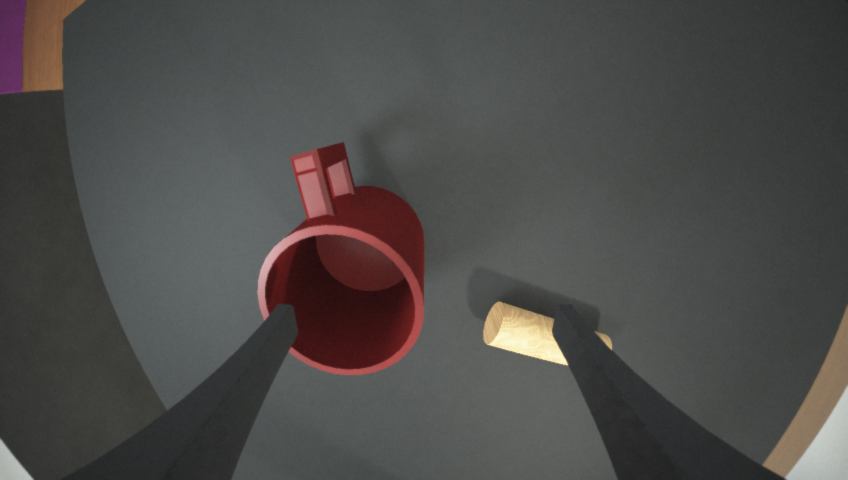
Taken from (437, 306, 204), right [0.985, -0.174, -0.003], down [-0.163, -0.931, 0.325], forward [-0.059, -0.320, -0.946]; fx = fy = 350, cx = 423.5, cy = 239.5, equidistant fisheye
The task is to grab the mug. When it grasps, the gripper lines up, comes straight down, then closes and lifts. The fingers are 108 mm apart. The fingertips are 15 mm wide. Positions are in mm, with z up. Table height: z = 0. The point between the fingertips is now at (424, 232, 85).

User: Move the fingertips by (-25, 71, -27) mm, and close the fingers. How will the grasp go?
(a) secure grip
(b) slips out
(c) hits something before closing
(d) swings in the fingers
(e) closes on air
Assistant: a

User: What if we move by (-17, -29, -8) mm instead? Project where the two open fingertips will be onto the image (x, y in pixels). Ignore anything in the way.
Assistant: (289, 362) and (514, 366)

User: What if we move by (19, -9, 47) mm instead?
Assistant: (315, 416) and (644, 398)

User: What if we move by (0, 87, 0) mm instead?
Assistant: (236, 107) and (538, 98)

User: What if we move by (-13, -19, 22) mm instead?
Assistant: (267, 388) and (539, 394)

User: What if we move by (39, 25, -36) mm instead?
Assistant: (382, 220) and (601, 222)

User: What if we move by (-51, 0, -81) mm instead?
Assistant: (268, 261) and (431, 263)

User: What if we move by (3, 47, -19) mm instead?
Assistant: (285, 197) and (542, 197)

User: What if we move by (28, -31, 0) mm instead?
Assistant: (376, 370) and (606, 359)
